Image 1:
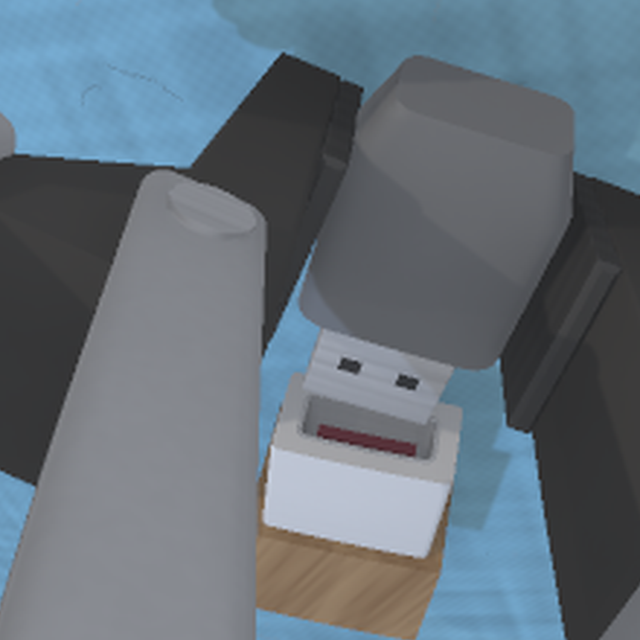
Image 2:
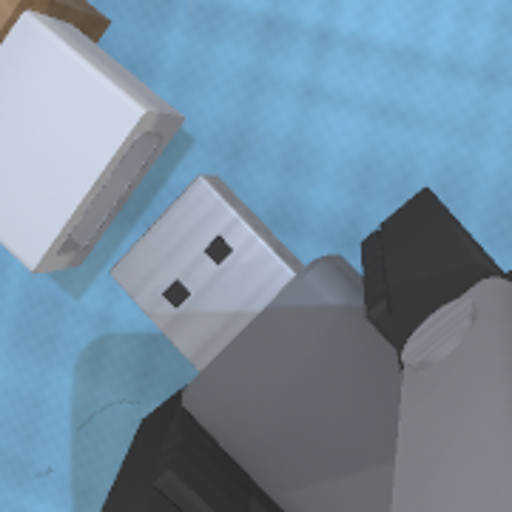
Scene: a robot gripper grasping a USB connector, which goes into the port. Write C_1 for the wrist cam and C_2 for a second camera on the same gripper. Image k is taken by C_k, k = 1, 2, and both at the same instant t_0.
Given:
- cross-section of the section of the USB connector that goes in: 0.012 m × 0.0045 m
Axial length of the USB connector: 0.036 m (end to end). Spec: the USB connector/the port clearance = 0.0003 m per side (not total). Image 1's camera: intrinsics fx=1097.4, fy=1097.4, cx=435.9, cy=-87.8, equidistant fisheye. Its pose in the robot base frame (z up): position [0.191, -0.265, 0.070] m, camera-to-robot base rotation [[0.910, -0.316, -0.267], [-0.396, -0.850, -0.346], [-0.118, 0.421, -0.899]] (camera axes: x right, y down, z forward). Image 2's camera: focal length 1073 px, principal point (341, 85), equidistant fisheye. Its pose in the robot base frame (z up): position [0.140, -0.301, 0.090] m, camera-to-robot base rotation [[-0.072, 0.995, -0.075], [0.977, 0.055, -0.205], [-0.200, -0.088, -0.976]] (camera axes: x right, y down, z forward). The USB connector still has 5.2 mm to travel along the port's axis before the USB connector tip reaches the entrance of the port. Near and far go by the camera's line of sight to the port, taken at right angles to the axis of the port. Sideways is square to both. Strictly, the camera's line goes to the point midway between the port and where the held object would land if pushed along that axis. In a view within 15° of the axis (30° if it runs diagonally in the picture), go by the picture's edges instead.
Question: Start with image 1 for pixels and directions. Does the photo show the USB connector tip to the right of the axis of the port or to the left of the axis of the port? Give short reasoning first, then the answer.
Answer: Tip at (367, 391), port at (369, 427)
Gap along the axis ≈ 5.2 mm
Pushed straight in, it lands at (360, 423)
Its miss has a component of 9.8 px to the left
Scale that way ≈ 10.39 px/mm
Offset = 9.8 / 10.39 = 0.9 mm
Answer: left
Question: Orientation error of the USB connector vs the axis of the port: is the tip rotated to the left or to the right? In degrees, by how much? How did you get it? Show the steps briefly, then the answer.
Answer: Tip at (367, 391)
30 mm back along its center line: (463, 164)
If it were straight, that would be at (418, 149)
The difference has a component of 47.1 px to the right
At about 13.12 px/mm, that's 47.1 / 13.12 = 3.6 mm
Its tail end leans asin(3.6 / 30) = 7° that way, so its tip points to the left
Answer: left, 7°
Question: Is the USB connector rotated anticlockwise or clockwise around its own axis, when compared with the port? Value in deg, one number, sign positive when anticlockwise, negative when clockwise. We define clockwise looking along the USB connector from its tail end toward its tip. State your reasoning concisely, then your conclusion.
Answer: Across its tip, its midline runs from (305, 372) to (428, 408)
Matched to the port, that would run from (305, 372) to (428, 408)
So it's rolled about 0°
Answer: 0
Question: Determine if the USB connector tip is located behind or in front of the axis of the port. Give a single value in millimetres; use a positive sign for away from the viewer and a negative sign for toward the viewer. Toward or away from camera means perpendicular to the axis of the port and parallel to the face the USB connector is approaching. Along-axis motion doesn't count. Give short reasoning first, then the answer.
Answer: Image 1: tip at (367, 391), port at (369, 427)
Image 2: tip at (161, 222), port at (110, 193)
Let g be the gap along the axis, d the offset away from image 1's camera, and s the offset to the right in image 1
s ≈ -0.9 mm
In image 1 it looks 3.4 mm out along the axis: 0.6 g + 0.8 d + 0.01 s = 3.4
In image 2 it looks 5.0 mm out along the axis: 0.95 g + 0.3 d + 0.08 s = 5.0
Solving: g = 5.2 mm, d = 0.3 mm
Answer: +0.3
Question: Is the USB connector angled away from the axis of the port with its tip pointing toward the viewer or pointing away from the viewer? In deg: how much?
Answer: away, 1°
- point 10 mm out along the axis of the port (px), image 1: (383, 364)
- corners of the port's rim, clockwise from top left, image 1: (310, 394), (437, 420), (430, 461), (300, 433)
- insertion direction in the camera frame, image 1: [-0.17, 0.88, 0.44]
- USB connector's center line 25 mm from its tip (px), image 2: (366, 435)
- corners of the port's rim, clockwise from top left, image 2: (140, 134), (162, 137), (83, 248), (58, 251)
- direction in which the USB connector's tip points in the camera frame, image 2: [-0.70, -0.68, 0.22]
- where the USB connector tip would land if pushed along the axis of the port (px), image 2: (118, 185)
